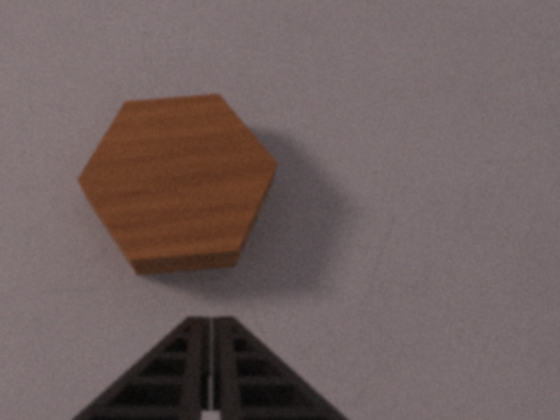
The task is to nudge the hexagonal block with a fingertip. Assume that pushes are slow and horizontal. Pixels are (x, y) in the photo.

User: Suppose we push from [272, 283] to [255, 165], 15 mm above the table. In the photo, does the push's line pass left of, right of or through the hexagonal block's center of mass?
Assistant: Right of it

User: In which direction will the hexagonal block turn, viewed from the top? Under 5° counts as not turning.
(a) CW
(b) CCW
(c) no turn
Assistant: b
